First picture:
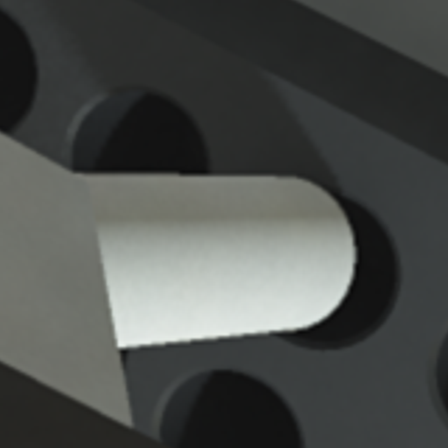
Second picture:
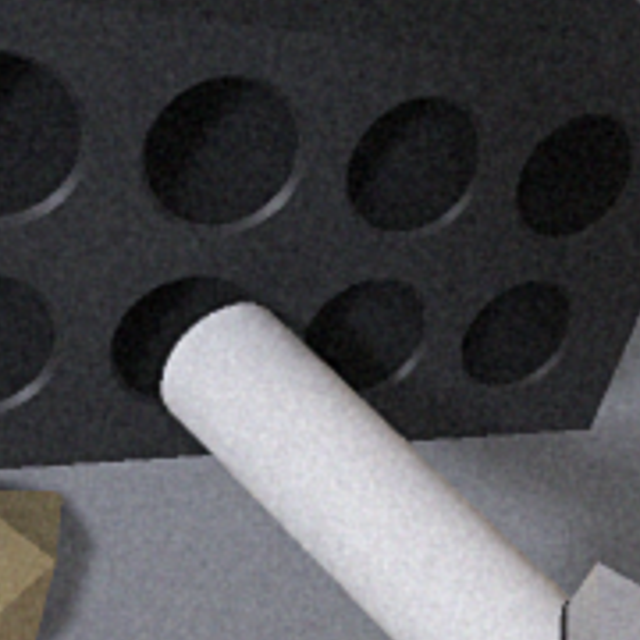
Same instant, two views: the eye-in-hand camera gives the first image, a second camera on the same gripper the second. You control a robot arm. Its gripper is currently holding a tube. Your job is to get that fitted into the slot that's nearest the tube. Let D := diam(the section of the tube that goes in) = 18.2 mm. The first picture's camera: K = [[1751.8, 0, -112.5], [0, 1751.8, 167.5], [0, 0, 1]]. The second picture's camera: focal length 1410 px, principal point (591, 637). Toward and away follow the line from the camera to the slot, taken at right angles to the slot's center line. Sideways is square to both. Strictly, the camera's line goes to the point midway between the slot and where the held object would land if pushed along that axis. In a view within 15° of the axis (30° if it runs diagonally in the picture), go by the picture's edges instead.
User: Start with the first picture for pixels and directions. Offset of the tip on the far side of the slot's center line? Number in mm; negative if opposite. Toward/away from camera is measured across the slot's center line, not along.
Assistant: 1
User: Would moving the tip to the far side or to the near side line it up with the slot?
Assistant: near side
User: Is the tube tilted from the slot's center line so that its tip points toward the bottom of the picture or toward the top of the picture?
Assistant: down
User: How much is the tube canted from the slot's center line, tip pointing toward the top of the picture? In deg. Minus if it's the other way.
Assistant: -13
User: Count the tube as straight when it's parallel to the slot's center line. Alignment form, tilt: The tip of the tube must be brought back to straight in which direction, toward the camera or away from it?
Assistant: The tip must be brought back 6° away from the camera.
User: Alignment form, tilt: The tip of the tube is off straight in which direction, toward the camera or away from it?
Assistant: The tip is off straight by 6° toward the camera.
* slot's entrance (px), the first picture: (316, 267)
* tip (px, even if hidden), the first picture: (289, 252)
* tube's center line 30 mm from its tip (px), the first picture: (146, 259)
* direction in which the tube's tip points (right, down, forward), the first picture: [0.68, 0.01, 0.73]
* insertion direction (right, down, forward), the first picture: [0.52, -0.14, 0.85]
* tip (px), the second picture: (217, 358)
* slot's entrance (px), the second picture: (188, 344)
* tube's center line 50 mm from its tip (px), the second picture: (470, 608)
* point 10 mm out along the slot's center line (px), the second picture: (217, 391)
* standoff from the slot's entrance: 2 mm
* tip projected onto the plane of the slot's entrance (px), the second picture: (211, 348)
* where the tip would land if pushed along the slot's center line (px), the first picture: (295, 249)
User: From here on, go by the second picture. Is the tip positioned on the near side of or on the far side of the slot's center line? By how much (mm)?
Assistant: far side, 3 mm
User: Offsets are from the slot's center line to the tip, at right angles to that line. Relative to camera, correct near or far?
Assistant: Near
